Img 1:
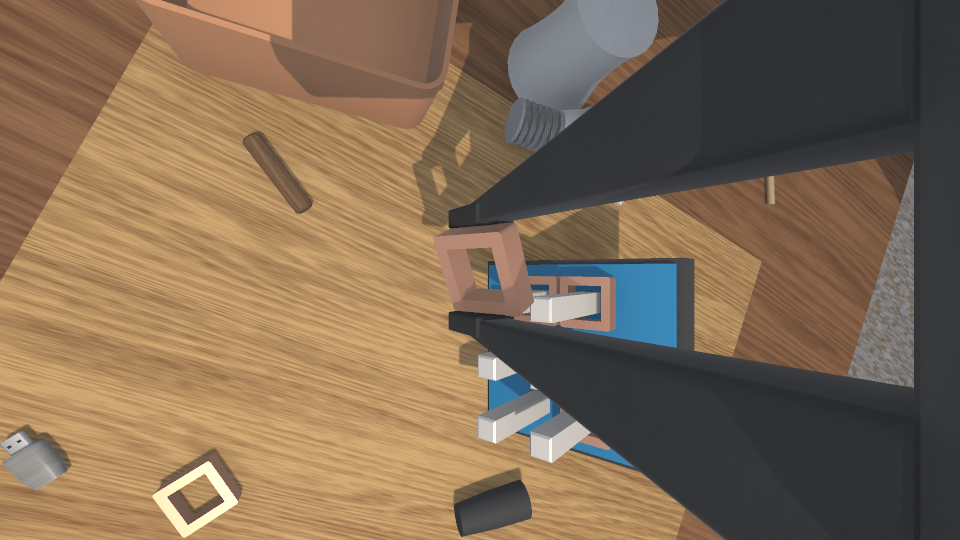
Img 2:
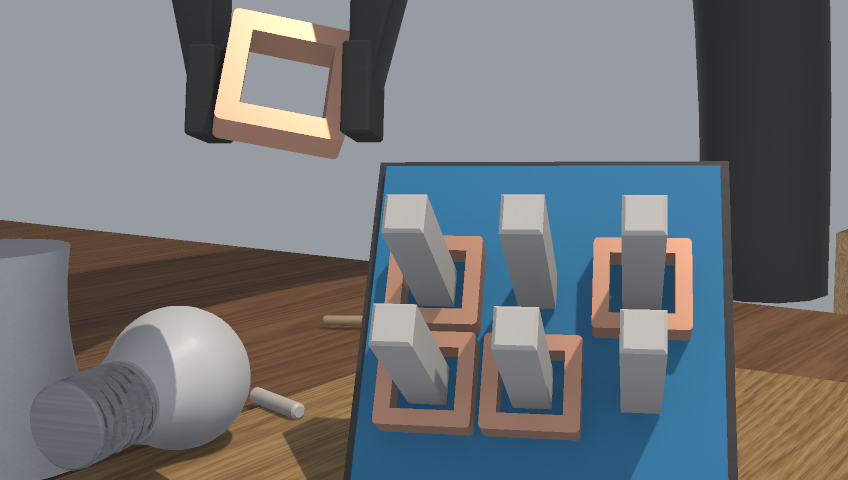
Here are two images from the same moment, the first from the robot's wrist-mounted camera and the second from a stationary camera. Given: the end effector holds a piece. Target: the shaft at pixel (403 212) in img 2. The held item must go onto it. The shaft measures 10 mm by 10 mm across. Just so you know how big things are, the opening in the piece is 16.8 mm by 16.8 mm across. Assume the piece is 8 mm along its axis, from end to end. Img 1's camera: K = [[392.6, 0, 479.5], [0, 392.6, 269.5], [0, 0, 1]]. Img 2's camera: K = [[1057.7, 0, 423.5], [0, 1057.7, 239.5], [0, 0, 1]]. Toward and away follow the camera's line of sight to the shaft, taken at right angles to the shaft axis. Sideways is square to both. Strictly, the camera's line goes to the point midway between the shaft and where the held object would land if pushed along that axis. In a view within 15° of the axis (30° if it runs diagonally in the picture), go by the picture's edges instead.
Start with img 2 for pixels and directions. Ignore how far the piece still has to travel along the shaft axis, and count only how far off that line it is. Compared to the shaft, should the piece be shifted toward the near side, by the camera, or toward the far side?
Toward the near side, 15 mm.

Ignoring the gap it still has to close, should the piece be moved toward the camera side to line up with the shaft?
Yes
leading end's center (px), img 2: [284, 94]

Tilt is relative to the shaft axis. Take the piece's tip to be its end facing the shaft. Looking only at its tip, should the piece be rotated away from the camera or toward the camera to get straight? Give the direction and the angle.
Toward the camera, 11.9°

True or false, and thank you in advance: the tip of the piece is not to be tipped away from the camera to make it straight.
True
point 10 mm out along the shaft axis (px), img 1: [526, 311]
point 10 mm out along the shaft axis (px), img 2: [395, 193]

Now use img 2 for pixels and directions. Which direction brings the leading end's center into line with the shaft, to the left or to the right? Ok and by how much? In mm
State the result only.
right, 12 mm

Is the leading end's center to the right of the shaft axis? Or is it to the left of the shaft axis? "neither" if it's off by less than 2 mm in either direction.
left
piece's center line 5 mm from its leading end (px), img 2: [286, 82]
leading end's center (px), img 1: [491, 264]
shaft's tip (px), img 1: [539, 309]
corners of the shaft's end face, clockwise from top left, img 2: [387, 195], [422, 196], [419, 228], [384, 228]
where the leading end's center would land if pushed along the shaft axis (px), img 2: [334, 185]
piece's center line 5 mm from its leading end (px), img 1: [481, 270]
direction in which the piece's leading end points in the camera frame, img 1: [0.57, -0.39, 0.72]
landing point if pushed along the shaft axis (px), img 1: [555, 265]

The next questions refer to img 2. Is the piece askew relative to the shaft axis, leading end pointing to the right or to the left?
left
